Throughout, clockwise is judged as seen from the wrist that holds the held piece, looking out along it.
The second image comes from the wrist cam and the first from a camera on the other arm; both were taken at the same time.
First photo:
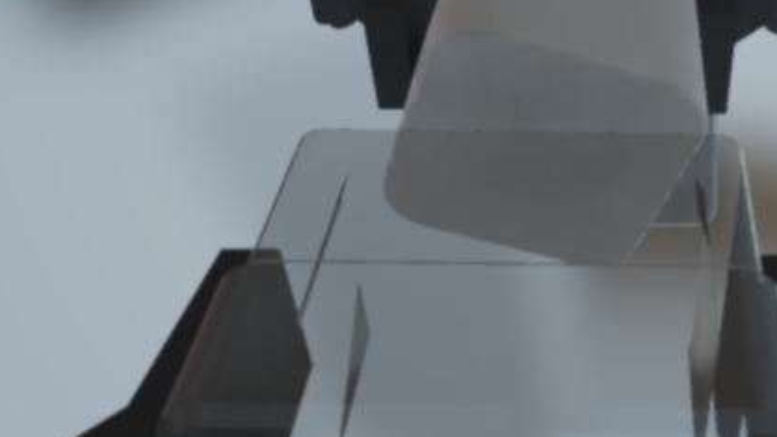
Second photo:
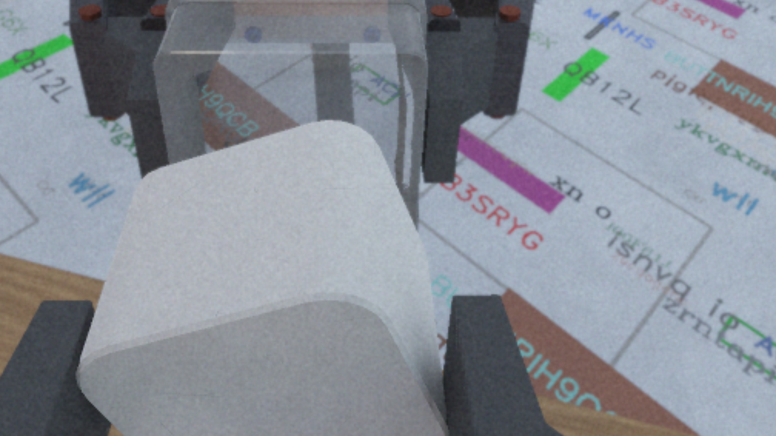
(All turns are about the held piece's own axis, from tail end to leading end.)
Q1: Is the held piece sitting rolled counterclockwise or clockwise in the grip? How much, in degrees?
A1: 20° counterclockwise

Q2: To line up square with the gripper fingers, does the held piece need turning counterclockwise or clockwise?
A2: Clockwise
